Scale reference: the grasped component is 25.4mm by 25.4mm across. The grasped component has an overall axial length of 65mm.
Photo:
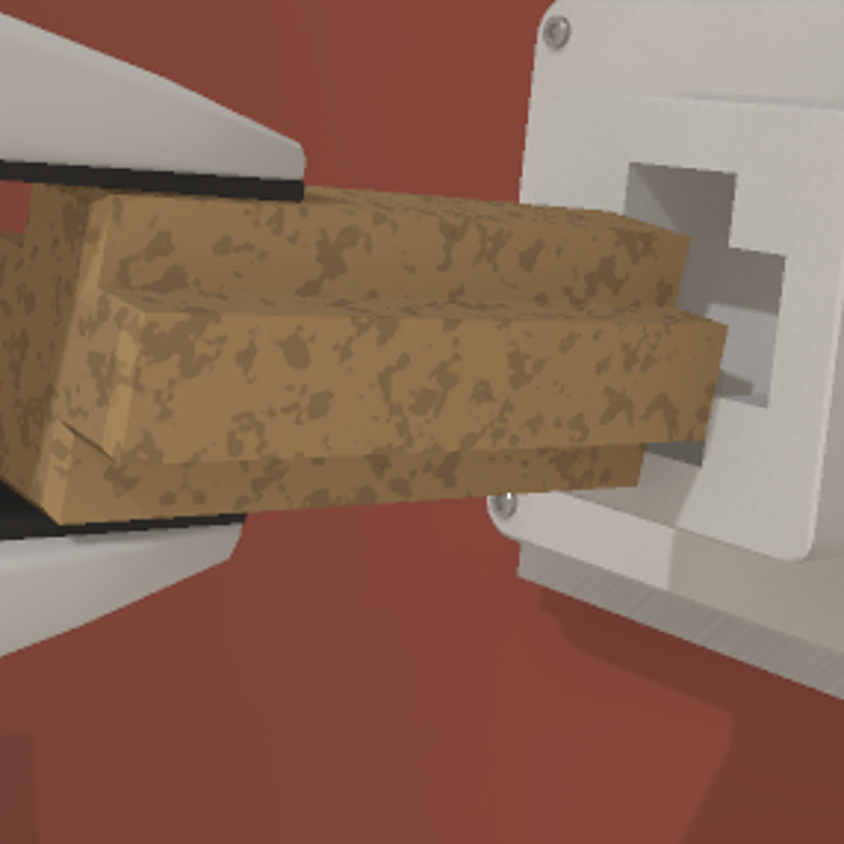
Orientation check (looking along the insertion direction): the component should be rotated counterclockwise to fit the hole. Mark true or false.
True

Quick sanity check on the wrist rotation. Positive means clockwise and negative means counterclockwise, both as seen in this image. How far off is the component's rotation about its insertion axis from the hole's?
7°

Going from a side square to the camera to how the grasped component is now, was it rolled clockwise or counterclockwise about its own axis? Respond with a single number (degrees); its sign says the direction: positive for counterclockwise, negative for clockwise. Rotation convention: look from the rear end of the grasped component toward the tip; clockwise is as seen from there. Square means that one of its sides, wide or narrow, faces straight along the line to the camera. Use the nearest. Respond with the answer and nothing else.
-15

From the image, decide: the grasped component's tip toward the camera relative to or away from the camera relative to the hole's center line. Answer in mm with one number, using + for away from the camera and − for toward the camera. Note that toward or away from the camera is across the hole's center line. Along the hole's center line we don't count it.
4.4

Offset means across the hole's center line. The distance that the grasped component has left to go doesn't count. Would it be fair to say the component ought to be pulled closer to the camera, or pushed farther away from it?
pulled

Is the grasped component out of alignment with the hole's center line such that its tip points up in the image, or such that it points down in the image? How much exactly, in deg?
0°
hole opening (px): x=664, y=310
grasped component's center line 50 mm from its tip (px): x=206, y=342
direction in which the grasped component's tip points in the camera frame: [0.74, 0.04, 0.67]
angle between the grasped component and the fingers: 0°
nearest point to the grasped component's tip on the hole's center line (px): x=663, y=310
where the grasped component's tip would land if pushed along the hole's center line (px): x=631, y=346
